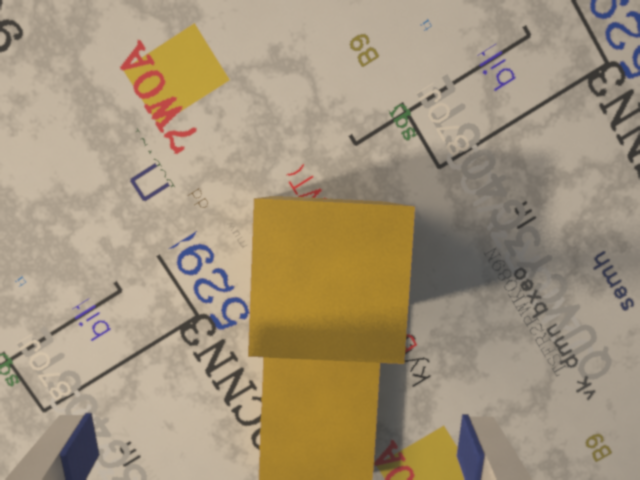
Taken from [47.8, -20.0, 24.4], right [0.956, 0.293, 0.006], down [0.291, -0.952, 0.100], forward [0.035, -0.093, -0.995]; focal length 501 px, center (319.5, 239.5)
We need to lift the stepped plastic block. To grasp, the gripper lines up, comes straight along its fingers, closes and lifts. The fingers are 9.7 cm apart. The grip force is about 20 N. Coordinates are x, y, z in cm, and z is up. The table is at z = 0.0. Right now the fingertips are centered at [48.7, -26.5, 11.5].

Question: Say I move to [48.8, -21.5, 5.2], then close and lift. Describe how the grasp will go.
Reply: It's held firmly, and lifts cleanly.

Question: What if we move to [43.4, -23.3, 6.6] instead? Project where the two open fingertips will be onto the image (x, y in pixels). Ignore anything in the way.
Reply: [35, 241] and [307, 243]
